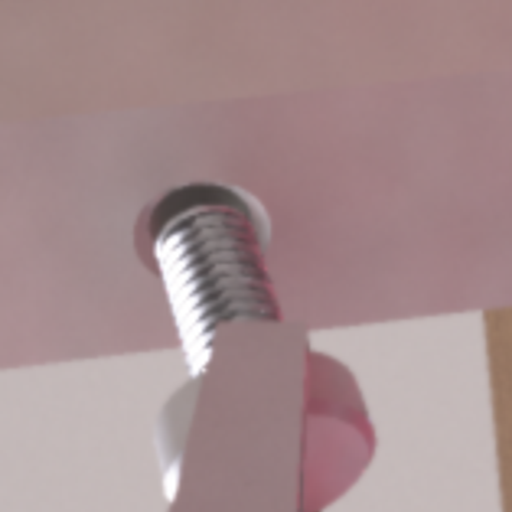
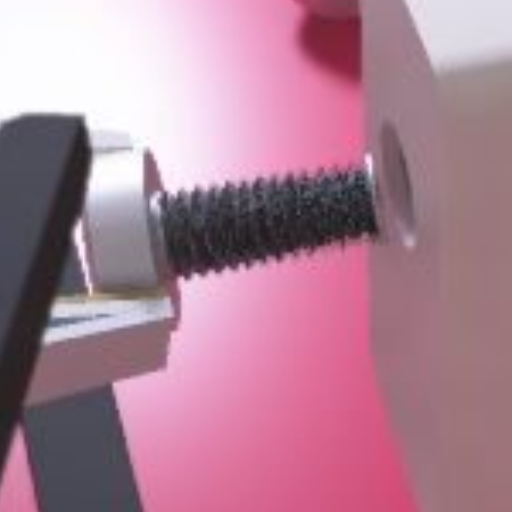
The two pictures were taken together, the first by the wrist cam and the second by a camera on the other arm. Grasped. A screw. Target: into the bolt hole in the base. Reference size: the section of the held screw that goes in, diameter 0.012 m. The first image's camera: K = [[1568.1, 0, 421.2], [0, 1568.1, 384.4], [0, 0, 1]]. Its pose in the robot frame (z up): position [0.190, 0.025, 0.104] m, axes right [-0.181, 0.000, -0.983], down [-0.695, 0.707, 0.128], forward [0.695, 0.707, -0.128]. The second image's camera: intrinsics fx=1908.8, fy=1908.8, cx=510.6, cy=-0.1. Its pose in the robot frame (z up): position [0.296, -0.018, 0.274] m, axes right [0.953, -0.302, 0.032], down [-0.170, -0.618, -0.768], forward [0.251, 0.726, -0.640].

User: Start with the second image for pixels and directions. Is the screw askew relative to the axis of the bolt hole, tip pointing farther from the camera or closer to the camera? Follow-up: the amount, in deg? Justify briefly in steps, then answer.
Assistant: If it were straight, the screw would be seen about 80° from end-on
It's seen about 91° from end-on
Its rear end leans 91 - 80 = 11° farther from the camera, so its tip points closer to the camera
Answer: 11 degrees closer
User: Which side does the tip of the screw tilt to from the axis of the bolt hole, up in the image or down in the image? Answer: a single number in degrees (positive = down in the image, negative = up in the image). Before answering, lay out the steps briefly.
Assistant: Tip at (379, 199)
30 mm back along its center line: (138, 242)
If it were straight, that would be at (137, 248)
The difference has a component of 5.6 px up in the image
At about 8.26 px/mm, that's 5.6 / 8.26 = 0.7 mm
Its rear end leans asin(0.7 / 30) = 1° that way, so its tip points down in the image
Answer: 1
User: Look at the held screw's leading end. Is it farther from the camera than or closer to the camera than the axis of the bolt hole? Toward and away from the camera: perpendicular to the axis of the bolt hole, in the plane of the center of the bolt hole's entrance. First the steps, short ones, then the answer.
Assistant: The second image: tip at (379, 199), bolt hole at (397, 183)
The first image: tip at (204, 237), bolt hole at (202, 235)
Let g be the gap along the axis, d the offset away from the second image's camera, and s the offset downward in the second image
s ≈ 1.5 mm
In the second image it looks 2.6 mm out along the axis: 0.98 g + 0.18 d = 2.6
In the first image it looks 0.2 mm across the axis (right is positive): 0.72 d + 0.69 s = 0.2
Solving: g = 2.9 mm, d = -1.2 mm
Answer: Closer
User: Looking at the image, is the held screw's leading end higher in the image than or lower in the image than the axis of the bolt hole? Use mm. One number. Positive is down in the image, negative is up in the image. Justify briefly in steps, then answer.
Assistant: Tip at (379, 199), bolt hole at (397, 183)
Gap along the axis ≈ 2.8 mm
Pushed straight in, it lands at (401, 194)
Its miss has a component of 12.1 px down in the image
Scale that way ≈ 8.05 px/mm
Offset = 12.1 / 8.05 = 1.5 mm
Answer: 1.5
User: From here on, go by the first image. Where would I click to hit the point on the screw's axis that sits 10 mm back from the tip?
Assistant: (223, 300)
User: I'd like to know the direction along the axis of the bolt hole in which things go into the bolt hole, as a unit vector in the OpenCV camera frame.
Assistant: [-0.18, -0.70, 0.70]
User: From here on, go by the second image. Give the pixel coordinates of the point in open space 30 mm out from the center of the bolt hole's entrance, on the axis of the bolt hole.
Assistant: (158, 231)
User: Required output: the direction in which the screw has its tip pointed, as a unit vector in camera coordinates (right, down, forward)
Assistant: [0.98, -0.17, 0.07]
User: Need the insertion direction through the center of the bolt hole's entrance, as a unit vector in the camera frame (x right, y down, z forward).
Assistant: [0.95, -0.17, 0.25]
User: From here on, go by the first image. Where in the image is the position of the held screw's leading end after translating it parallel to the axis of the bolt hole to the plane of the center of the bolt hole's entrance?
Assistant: (202, 223)
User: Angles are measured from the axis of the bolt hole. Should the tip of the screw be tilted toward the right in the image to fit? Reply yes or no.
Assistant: yes
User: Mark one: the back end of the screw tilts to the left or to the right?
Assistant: right
